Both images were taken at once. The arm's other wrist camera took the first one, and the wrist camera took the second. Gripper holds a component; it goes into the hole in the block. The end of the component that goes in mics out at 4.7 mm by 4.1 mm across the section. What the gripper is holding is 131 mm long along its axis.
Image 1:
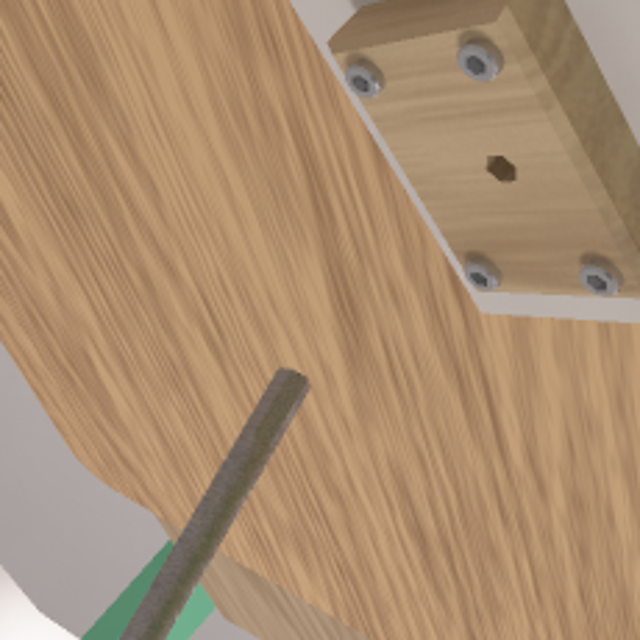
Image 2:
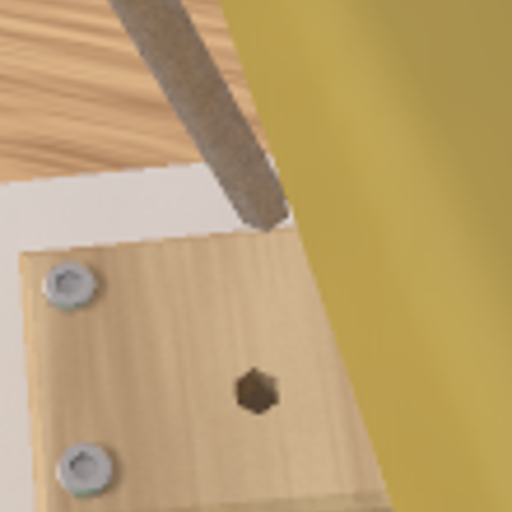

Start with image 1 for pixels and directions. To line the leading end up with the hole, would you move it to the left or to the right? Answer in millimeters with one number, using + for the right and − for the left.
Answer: 1.8

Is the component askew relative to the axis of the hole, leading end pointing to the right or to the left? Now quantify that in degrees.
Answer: left, 11°

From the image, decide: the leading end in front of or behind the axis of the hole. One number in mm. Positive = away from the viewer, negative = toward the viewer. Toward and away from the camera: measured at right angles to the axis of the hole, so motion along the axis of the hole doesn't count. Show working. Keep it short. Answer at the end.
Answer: Image 1: leading end at (295, 376), hole at (501, 168)
Image 2: leading end at (265, 208), hole at (256, 391)
Let g be the gap along the axis, d the offset away from image 1's camera, and s the offset to the right in image 1
s ≈ -1.8 mm
In image 1 it looks 33.0 mm out along the axis: 0.82 g + 0.57 d = 33.0
In image 2 it looks 2.2 mm across the axis (right is positive): -0.58 d - 0.81 s = 2.2
Solving: g = 41.1 mm, d = -1.3 mm
Answer: -1.3

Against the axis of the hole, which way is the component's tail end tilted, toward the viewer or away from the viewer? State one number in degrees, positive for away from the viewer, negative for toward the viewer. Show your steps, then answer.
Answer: If it were straight, the component would be seen about 67° from end-on
It's seen about 70° from end-on
Its tail end leans 70 - 67 = 3° away from the viewer, so its leading end points toward the viewer
Answer: 3

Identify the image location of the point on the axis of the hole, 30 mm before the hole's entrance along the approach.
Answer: (359, 327)

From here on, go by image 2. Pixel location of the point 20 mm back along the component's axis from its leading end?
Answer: (212, 117)

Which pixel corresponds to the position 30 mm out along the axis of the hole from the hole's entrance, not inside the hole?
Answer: (244, 265)

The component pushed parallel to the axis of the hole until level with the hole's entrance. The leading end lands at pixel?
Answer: (278, 390)

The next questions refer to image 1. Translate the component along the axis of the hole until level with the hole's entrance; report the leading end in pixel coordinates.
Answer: (494, 155)

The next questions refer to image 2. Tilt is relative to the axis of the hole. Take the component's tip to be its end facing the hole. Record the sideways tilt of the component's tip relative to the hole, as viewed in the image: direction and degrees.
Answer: Right, 11°

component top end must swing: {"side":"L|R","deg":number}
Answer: {"side":"R","deg":11}
